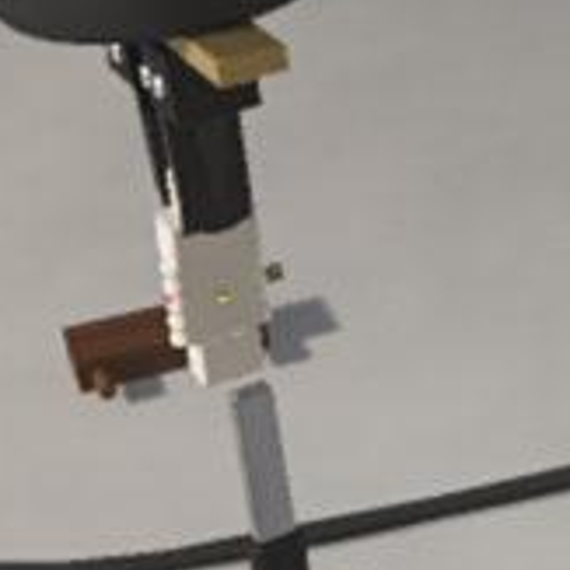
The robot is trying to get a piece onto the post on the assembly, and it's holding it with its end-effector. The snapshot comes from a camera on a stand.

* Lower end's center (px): x=227, y=369
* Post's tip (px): x=249, y=387
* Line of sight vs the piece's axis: 57°
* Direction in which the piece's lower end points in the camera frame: [-0.01, 0.87, 0.50]
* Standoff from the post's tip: 6 mm
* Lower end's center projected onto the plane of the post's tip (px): x=232, y=393
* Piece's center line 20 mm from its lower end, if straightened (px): x=214, y=293
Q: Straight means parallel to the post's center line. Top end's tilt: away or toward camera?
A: toward
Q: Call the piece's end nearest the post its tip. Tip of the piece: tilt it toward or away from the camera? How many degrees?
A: Toward, 4°
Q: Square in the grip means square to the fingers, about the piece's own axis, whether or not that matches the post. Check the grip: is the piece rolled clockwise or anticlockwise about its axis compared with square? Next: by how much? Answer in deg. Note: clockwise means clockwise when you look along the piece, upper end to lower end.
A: 0°
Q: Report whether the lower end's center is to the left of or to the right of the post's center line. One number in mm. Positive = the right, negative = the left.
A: -4
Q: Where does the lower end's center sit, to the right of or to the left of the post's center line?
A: Left
